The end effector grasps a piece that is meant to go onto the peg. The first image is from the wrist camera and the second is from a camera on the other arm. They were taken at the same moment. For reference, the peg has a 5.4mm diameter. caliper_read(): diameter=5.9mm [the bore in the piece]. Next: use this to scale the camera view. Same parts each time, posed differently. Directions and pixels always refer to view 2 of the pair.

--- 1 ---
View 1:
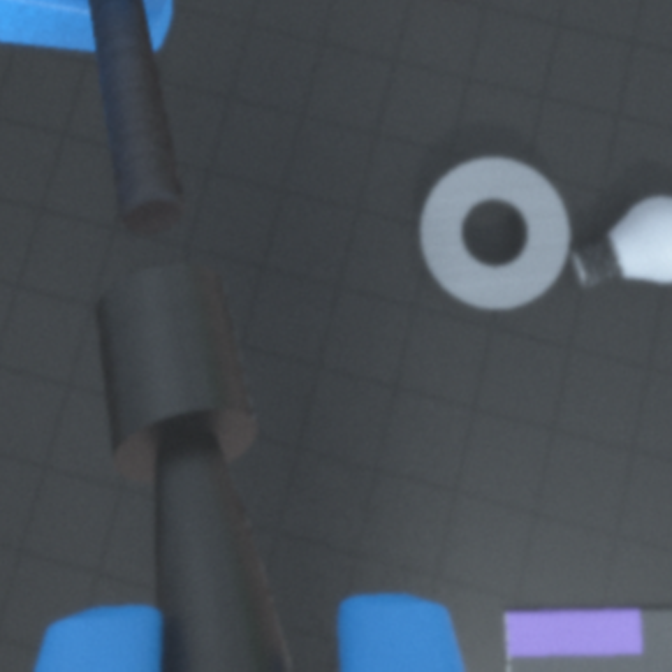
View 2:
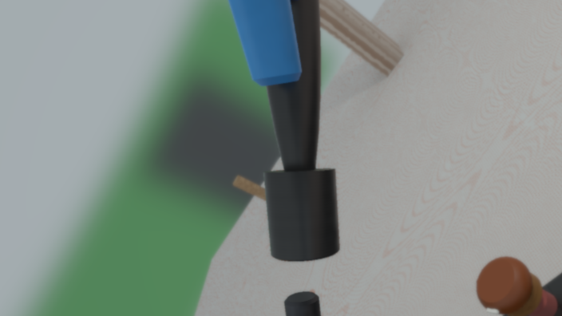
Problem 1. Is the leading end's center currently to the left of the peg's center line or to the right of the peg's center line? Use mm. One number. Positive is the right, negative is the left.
1
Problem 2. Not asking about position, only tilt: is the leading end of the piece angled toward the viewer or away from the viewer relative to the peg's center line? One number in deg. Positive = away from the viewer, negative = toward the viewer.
0

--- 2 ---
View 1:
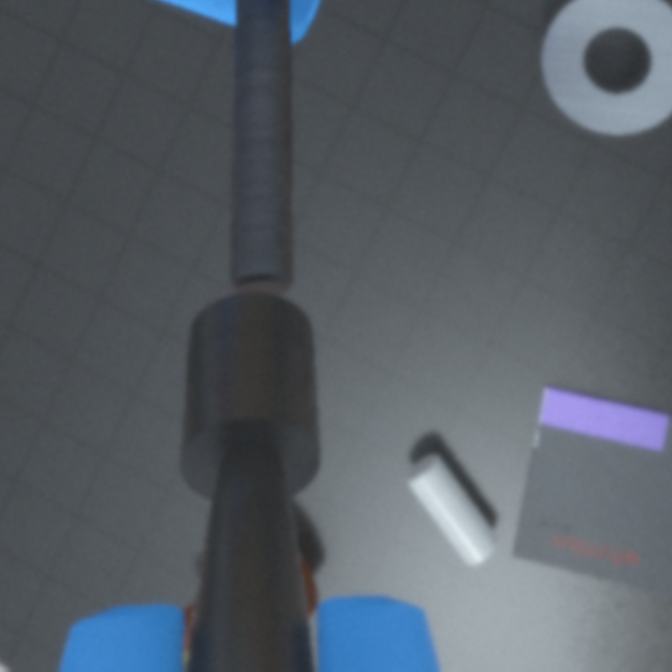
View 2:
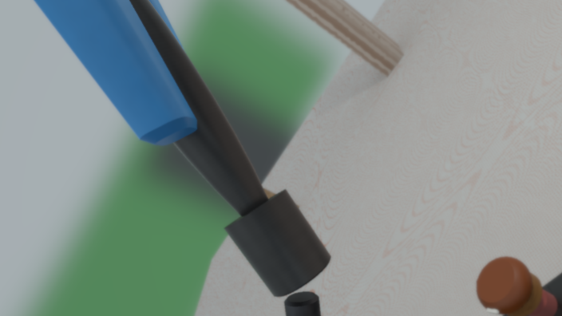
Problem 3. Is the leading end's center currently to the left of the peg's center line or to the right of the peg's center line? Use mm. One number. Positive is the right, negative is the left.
1
